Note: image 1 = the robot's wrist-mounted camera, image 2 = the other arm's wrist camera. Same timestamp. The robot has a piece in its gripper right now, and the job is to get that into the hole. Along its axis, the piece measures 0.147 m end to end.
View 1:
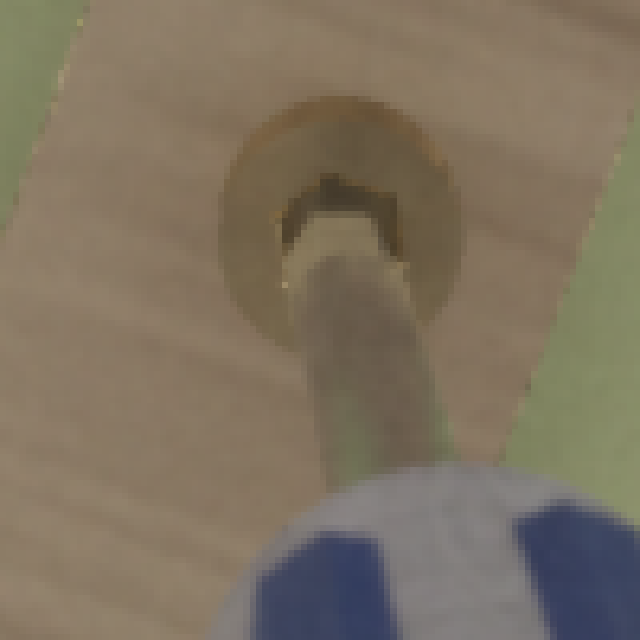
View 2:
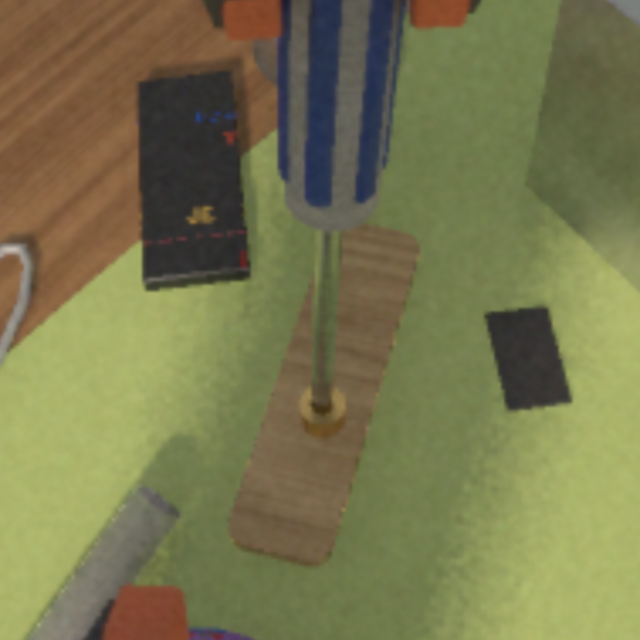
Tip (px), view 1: (339, 262)
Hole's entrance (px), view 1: (340, 241)
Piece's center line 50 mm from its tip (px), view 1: (413, 550)
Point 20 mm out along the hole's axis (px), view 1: (342, 331)
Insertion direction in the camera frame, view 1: [0.00, -0.14, 0.99]
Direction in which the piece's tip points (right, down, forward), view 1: [-0.05, -0.15, 0.99]
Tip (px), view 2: (321, 396)
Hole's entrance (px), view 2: (322, 404)
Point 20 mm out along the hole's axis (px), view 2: (320, 359)
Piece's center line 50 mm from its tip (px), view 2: (327, 267)
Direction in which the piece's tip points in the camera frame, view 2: [-0.09, 0.47, 0.88]
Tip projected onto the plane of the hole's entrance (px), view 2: (322, 405)
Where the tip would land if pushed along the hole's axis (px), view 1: (339, 245)
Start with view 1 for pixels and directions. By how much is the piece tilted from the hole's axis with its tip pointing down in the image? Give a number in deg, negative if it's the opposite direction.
-0.7
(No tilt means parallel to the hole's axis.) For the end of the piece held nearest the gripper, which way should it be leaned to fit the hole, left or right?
left
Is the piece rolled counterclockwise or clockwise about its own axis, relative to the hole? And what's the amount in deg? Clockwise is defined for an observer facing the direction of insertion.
Counterclockwise, 19.9°
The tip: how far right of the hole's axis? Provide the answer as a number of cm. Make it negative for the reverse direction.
0.0
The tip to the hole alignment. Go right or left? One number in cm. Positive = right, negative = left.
0.0
